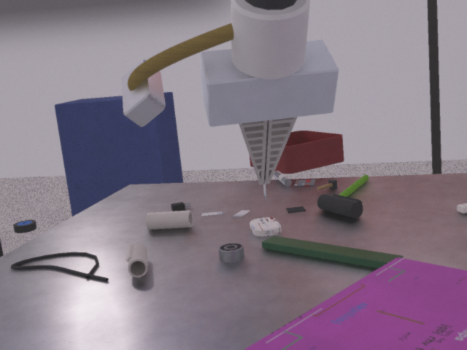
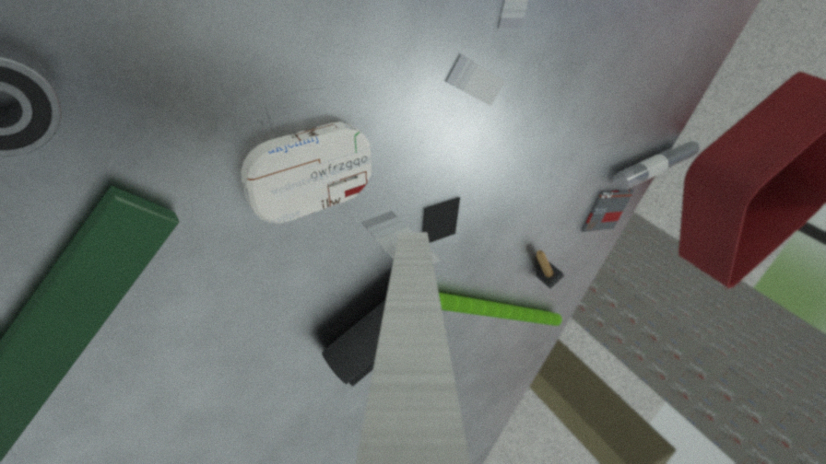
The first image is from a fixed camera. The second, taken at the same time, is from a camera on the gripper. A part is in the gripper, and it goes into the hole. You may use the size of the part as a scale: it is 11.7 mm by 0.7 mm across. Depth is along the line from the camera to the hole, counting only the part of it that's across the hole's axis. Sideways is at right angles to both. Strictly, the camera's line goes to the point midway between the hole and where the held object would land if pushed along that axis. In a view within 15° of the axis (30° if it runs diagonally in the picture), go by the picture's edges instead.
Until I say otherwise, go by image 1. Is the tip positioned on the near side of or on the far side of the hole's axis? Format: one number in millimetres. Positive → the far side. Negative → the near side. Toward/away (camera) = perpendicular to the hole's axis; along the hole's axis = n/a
0.0
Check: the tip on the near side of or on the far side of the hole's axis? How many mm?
0.0 mm
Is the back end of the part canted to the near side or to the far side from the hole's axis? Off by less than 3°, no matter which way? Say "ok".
ok
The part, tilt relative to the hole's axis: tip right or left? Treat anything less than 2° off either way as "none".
none
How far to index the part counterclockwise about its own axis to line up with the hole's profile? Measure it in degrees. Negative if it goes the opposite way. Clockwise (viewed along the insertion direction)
0
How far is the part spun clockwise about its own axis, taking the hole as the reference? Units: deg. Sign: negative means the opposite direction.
0
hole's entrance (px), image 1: (267, 219)
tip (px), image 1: (265, 198)
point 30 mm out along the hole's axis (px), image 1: (265, 194)
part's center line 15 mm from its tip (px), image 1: (264, 185)
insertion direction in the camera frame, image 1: [0.10, 0.97, 0.21]
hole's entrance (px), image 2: (343, 181)
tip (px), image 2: (376, 217)
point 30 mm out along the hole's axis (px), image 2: (384, 224)
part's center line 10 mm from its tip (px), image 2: (392, 233)
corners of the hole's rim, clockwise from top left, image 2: (327, 185), (358, 174), (358, 178), (328, 188)
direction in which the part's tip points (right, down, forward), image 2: [-0.53, -0.54, 0.65]
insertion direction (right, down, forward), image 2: [-0.53, -0.54, 0.65]
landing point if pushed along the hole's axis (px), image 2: (343, 181)
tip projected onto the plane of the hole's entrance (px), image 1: (267, 219)
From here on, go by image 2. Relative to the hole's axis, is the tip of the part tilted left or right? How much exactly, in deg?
0°
